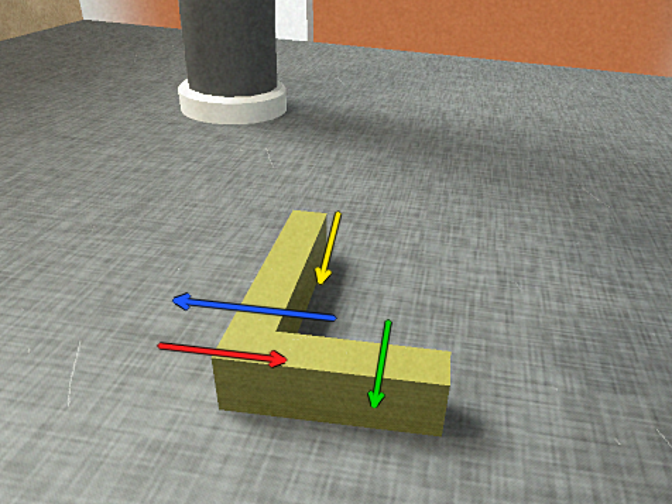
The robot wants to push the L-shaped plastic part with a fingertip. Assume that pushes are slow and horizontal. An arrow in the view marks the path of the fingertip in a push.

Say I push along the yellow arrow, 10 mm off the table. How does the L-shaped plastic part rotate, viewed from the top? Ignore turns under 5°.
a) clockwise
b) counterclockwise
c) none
c
